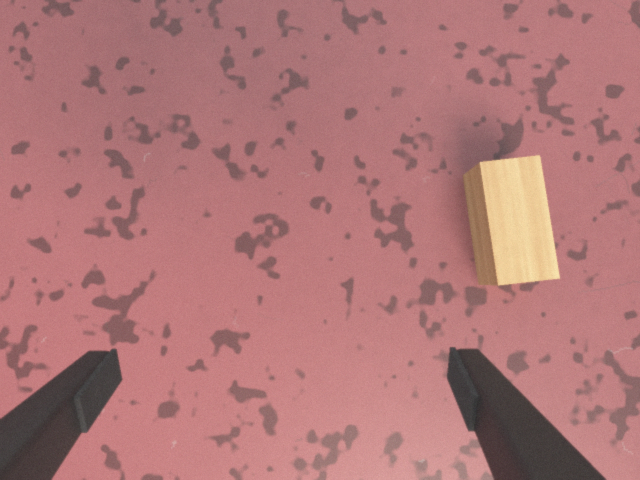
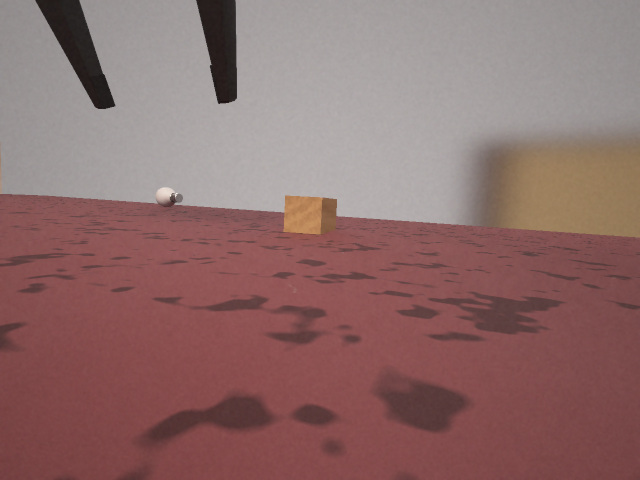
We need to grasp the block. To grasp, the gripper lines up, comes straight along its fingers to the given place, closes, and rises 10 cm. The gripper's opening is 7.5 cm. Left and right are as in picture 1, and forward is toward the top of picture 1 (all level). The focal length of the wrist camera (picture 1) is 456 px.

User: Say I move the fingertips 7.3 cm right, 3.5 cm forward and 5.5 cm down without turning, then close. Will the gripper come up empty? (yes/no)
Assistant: no

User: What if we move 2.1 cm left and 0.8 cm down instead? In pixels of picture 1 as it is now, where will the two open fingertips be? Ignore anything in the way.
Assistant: [51, 358] and [354, 356]

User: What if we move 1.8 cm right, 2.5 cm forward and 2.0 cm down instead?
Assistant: [219, 257] and [490, 255]

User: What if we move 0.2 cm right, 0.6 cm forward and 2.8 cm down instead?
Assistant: [172, 325] and [428, 324]

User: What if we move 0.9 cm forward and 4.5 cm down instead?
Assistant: [182, 310] and [410, 308]

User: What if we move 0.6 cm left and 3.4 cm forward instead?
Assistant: [99, 216] and [416, 213]

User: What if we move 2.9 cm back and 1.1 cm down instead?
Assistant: [135, 475] and [439, 474]

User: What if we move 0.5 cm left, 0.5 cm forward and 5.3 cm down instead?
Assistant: [176, 321] and [393, 319]
